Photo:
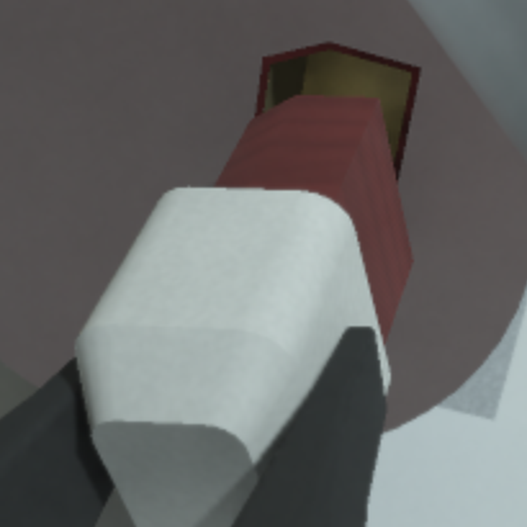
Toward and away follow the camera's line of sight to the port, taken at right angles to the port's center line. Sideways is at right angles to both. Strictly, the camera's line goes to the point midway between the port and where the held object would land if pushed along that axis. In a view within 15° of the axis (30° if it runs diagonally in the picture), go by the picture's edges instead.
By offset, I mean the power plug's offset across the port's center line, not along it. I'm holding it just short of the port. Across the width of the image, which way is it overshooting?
To the right.
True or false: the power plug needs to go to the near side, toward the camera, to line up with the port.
True
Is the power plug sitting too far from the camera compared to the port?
Yes
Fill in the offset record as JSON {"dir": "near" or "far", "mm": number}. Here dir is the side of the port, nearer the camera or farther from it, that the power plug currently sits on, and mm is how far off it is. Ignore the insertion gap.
{"dir": "far", "mm": 1.0}
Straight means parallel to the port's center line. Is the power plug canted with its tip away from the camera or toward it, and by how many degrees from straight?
Tip toward the camera, 12°
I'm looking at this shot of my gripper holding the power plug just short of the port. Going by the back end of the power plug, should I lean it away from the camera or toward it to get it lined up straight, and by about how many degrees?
Toward the camera, 12°
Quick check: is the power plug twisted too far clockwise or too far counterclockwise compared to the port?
counterclockwise
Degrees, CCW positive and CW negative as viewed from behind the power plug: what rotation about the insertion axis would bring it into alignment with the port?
-17°
